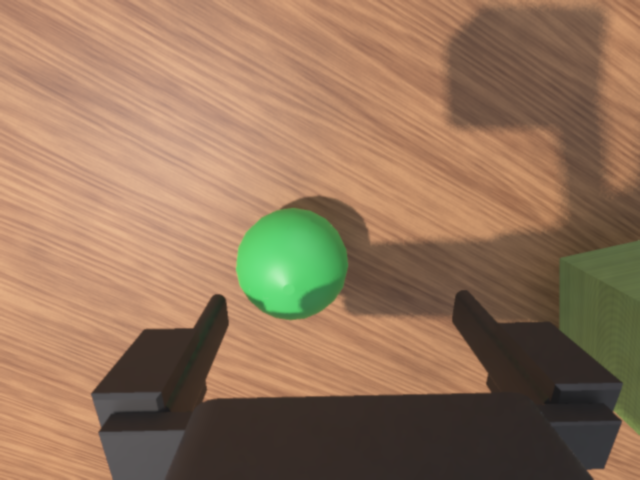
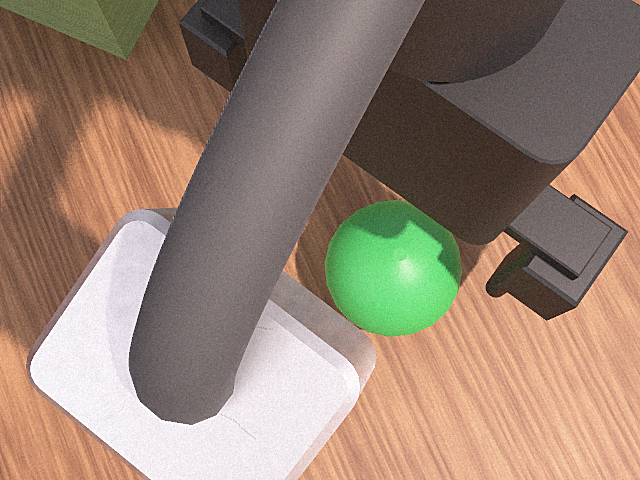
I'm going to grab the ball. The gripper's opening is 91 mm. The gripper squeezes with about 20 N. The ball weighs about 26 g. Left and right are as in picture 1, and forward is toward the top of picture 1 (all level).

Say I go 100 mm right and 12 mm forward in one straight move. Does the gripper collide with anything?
Yes
